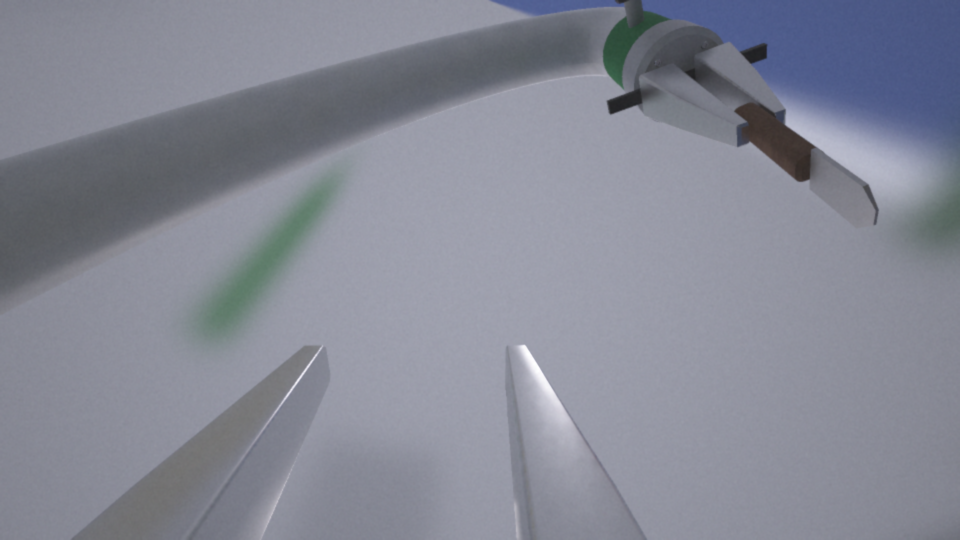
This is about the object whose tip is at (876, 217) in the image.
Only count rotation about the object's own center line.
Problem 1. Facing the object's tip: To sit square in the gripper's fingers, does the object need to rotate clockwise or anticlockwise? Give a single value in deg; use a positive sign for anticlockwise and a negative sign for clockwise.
-5

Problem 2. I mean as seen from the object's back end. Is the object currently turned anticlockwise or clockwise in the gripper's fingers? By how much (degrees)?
Clockwise, 5°

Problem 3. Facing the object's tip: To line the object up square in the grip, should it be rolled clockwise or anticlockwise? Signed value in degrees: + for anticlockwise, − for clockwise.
-5
